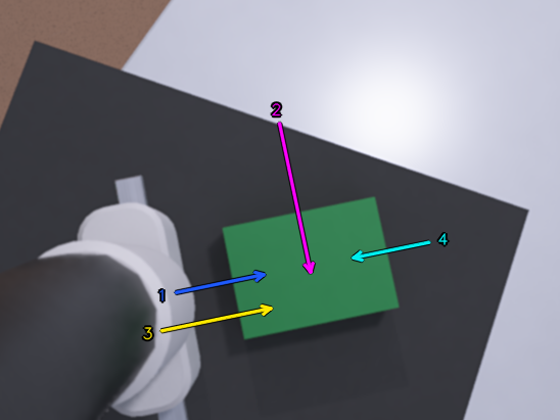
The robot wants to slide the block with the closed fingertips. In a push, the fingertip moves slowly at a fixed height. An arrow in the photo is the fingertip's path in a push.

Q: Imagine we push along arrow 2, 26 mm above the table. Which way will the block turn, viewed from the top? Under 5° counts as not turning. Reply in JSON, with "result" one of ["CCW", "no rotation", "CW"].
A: {"result": "no rotation"}
